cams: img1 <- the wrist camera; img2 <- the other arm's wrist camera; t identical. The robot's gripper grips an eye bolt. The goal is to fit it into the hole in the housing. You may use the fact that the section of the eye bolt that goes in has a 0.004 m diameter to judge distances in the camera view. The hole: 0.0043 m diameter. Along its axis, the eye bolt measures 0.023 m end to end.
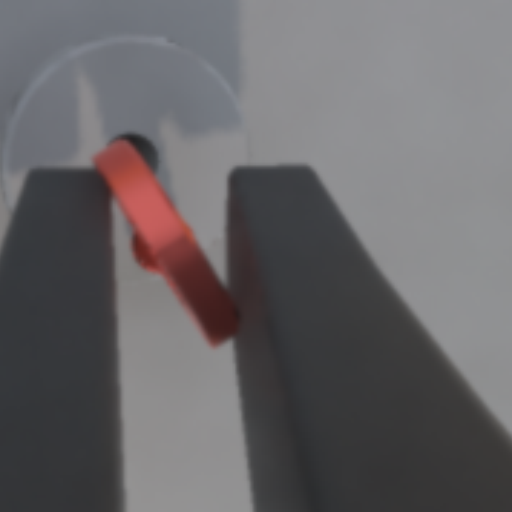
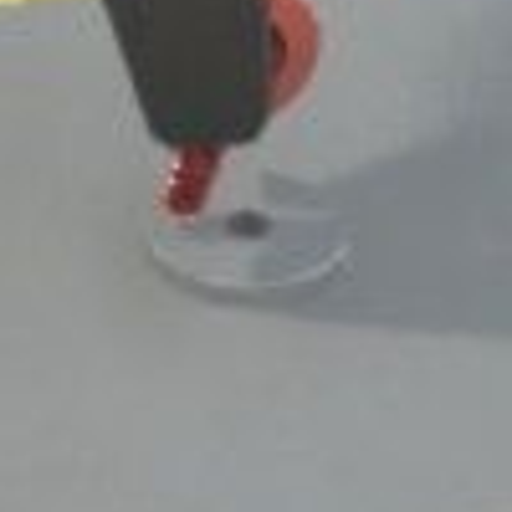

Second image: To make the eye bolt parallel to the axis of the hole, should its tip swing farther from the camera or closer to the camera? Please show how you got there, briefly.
If it were straight, the eye bolt would be seen about 56° from end-on
It's seen about 66° from end-on
Its back end leans 66 - 56 = 10° farther from the camera, so its tip points closer to the camera
=> Farther
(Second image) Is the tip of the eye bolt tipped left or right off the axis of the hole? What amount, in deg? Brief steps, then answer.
Tip at [180, 207]
10 mm back along its center line: [218, 107]
If it were straight, that would be at [185, 110]
The difference has a component of 32.4 px right
At about 11.7 px/mm, that's 32.4 / 11.7 = 2.8 mm
Its back end leans asin(2.8 / 10) = 16° that way, so its tip points left
=> 16° left
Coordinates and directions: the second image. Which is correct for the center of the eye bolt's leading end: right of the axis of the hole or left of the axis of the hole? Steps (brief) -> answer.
Tip at [180, 207], hole at [247, 224]
Gap along the axis ≈ 1.8 mm
Pushed straight in, it lands at [180, 224]
Its miss has a component of 67.0 px left
Scale that way ≈ 11.44 px/mm
Offset = 67.0 / 11.44 = 5.9 mm
=> Left
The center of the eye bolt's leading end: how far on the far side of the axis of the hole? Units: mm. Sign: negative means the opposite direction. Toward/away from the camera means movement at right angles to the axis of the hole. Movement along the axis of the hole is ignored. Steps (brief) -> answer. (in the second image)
The second image: tip at [180, 207], hole at [247, 224]
The first image: tip at [158, 244], hole at [129, 162]
Let g be the gap along the axis, d the offset away from the second image's camera, and s the offset to the right in the second image
s ≈ -5.9 mm
In the second image it looks 1.1 mm out along the axis: 0.83 g + 0.56 d + 0.01 s = 1.1
In the first image it looks 5.2 mm out along the axis: 0.29 g - 0.6 d - 0.74 s = 5.2
Solving: g = 1.8 mm, d = -0.5 mm
=> -0.5
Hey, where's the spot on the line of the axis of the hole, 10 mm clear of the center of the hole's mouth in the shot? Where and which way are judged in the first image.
[165, 190]
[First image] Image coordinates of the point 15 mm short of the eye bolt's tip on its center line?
[167, 242]
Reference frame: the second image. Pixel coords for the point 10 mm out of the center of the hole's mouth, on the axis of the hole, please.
[252, 128]
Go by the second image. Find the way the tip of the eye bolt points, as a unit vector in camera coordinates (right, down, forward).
[-0.32, 0.84, 0.44]
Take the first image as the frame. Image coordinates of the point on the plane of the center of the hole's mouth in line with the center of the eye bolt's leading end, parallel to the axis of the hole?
[152, 239]
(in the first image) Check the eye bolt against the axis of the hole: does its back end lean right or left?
Left
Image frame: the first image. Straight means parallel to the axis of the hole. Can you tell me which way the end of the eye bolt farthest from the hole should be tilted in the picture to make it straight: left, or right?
Right
